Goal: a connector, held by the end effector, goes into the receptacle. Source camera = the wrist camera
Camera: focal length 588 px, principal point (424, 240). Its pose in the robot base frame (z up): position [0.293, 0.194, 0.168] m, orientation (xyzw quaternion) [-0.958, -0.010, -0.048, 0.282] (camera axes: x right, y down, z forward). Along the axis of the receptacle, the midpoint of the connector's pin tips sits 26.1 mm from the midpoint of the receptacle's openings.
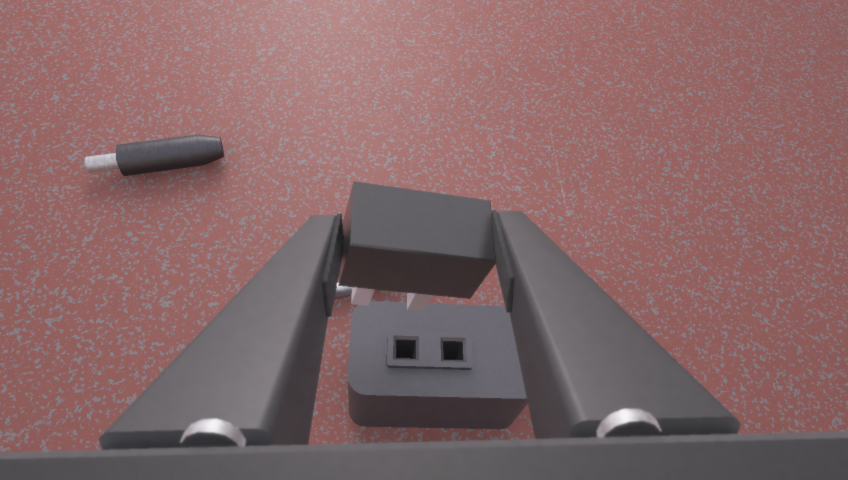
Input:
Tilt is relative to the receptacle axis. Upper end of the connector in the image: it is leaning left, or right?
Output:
right
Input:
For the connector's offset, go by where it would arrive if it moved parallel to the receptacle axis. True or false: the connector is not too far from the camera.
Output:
True
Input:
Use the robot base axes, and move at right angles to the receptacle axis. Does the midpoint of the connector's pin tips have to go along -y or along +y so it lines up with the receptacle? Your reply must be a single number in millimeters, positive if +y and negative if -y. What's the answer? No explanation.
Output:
0.0
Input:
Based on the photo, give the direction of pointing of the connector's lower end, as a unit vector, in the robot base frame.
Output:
[-0.16, 0.01, -0.99]
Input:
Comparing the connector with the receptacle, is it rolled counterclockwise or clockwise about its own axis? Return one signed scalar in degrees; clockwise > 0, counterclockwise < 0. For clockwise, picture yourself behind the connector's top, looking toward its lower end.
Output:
-1
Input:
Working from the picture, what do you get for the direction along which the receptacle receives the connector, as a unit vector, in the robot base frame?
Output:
[0.00, 0.00, -1.00]
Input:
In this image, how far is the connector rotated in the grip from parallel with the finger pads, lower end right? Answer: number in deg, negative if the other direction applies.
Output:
-15
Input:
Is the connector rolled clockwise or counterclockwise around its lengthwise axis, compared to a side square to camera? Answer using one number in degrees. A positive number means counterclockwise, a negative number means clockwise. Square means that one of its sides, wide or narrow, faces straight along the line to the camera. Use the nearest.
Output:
+22
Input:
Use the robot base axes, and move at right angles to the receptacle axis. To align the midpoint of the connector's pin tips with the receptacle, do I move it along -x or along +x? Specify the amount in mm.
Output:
+x, 11.8 mm
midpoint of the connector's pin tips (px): (387, 299)
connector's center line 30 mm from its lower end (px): (423, 223)
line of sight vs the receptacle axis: 23 degrees
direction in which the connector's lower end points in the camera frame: [-0.25, 0.52, 0.81]
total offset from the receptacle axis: 11.8 mm
